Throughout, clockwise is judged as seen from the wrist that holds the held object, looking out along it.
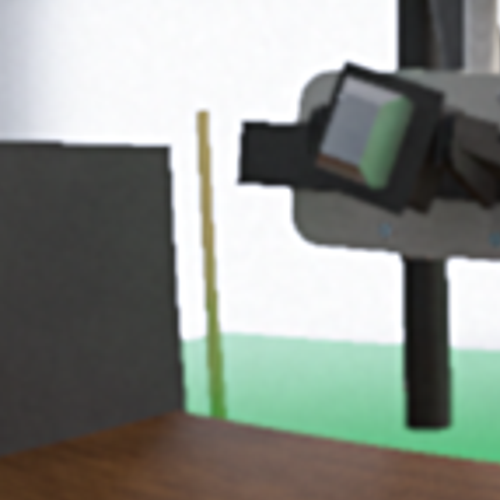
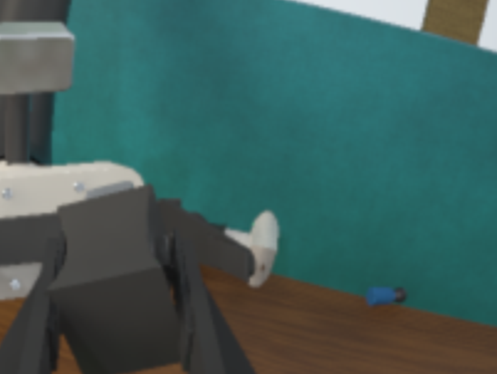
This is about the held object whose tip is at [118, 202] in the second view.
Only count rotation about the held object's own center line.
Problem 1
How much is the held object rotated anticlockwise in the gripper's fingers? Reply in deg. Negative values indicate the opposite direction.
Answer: 17

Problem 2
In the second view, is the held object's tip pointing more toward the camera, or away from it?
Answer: away

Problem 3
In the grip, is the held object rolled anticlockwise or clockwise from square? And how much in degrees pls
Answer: 17° anticlockwise
